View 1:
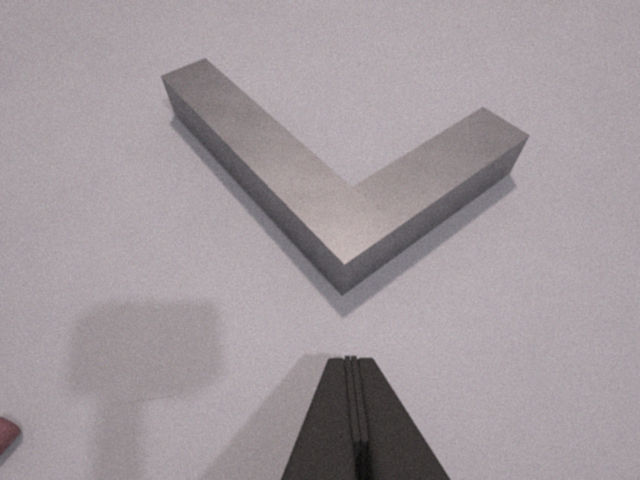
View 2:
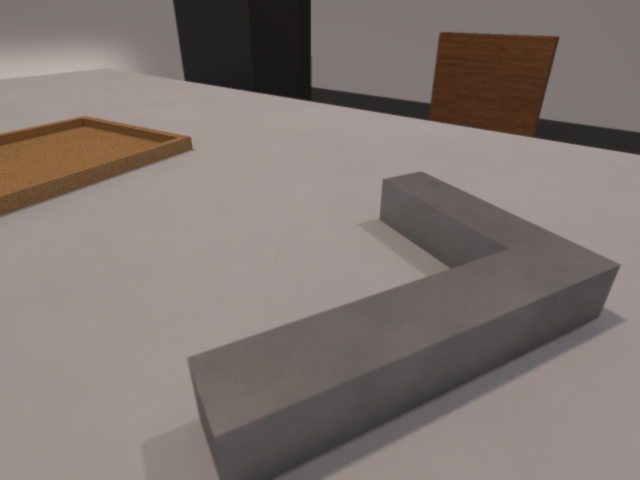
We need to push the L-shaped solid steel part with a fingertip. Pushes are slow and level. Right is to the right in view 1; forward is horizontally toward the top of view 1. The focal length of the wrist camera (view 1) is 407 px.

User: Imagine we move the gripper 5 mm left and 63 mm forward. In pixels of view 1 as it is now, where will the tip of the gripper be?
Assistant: (331, 221)

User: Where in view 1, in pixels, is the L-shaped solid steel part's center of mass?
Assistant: (324, 166)

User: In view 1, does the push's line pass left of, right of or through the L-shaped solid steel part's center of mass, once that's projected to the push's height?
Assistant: Through it

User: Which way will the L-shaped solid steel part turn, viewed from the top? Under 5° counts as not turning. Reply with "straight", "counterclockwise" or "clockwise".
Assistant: straight

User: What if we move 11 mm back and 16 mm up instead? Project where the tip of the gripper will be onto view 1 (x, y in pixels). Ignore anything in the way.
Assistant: (355, 397)

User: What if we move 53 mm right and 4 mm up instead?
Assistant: (518, 370)

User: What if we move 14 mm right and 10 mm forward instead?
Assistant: (389, 345)

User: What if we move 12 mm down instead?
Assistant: (348, 385)

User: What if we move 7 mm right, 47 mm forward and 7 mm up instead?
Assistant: (363, 243)

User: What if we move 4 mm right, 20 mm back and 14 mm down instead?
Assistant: (362, 451)
